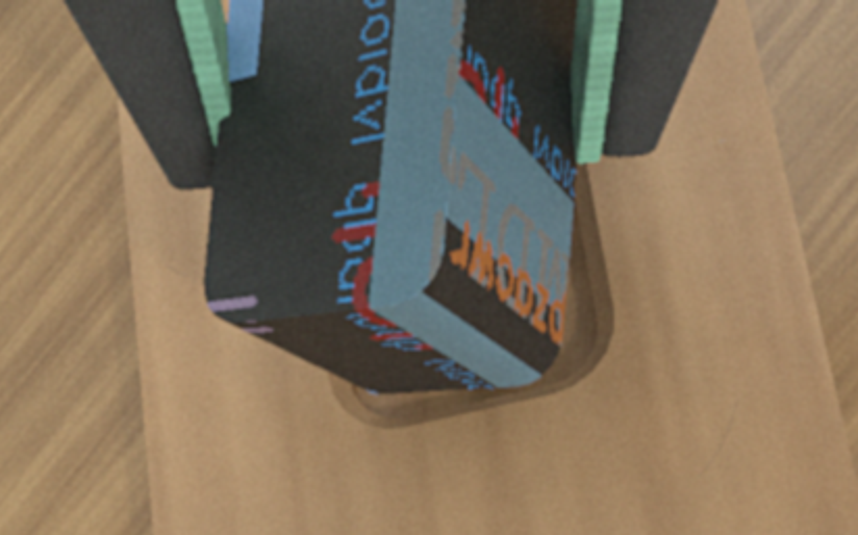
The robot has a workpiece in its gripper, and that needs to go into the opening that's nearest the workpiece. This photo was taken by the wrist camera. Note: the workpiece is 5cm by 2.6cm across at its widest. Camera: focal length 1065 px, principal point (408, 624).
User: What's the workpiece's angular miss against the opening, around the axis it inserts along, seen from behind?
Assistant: 15.4 degrees clockwise
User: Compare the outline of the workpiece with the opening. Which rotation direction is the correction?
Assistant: Counterclockwise
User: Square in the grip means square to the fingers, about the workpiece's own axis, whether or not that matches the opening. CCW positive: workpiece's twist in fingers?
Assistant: -9.6°
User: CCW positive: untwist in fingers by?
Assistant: +9.6°
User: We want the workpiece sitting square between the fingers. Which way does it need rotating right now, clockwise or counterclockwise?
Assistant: It needs rotating counterclockwise, by 9.6°.
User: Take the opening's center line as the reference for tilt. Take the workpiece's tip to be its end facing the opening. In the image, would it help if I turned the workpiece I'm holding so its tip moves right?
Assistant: No
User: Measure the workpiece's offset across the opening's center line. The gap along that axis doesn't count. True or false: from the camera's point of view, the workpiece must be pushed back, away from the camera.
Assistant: True
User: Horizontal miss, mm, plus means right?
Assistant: 3.3 mm
